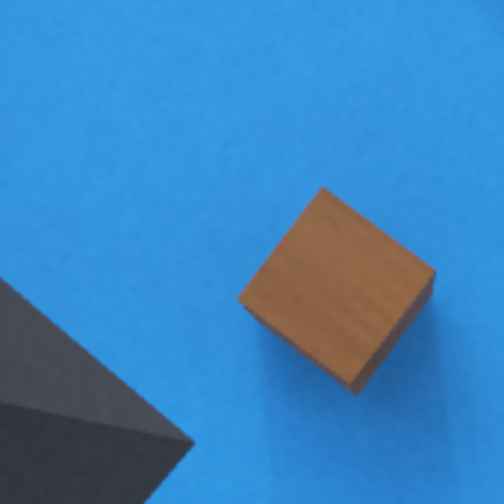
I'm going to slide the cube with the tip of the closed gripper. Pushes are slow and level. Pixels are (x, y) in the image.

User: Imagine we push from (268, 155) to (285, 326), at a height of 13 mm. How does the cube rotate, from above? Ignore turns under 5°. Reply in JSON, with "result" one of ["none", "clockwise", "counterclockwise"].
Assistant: {"result": "counterclockwise"}

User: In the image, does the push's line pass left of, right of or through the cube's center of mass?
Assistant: Left of it

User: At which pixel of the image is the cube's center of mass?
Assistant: (340, 297)

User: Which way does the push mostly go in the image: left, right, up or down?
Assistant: down
